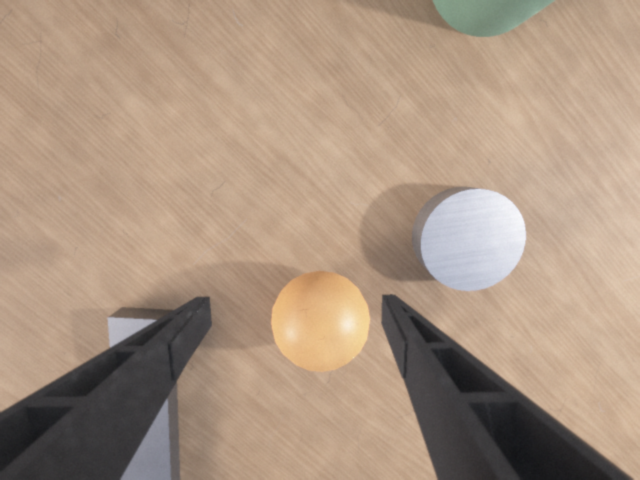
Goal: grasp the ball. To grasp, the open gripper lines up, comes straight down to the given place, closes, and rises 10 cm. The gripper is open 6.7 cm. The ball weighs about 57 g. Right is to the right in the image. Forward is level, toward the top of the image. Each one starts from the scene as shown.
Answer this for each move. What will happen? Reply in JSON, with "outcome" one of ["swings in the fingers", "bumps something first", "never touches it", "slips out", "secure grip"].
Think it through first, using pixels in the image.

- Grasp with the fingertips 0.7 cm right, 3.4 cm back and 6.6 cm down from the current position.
Open fingertips: (260, 318) and (372, 317)
Their height above the table: 2.4 cm
Way in: clear.
The fingers overlap it by 3.2 cm from their tips.
Width at the pads: 5.6 cm
Once gripped, the pads press on it head-on.
Weight: about 57 g
Center of mass: (320, 319), 0.1 cm horizontally from the middle of where it's gripped
The pads can hold that.
Answer: {"outcome": "secure grip"}

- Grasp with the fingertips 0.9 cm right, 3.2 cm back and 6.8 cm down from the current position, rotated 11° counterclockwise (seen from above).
Open fingertips: (265, 324) and (375, 303)
Their height above the table: 2.3 cm
Way in: clear.
The fingers overlap it by 3.4 cm from their tips.
Width at the pads: 5.6 cm
Once gripped, the pads press on it head-on.
Weight: about 57 g
Center of mass: (320, 319), 0.1 cm horizontally from the middle of where it's gripped
The pads can hold that.
Answer: {"outcome": "secure grip"}

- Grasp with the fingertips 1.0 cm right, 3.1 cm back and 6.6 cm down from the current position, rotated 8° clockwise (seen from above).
Open fingertips: (265, 306) and (377, 319)
Their height above the table: 2.4 cm
Way in: clear.
The fingers overlap it by 3.2 cm from their tips.
Width at the pads: 5.5 cm
Once gripped, the pads press on it head-on.
Weight: about 57 g
Center of mass: (320, 319), 0.3 cm horizontally from the middle of where it's gripped
The pads can hold that.
Answer: {"outcome": "secure grip"}
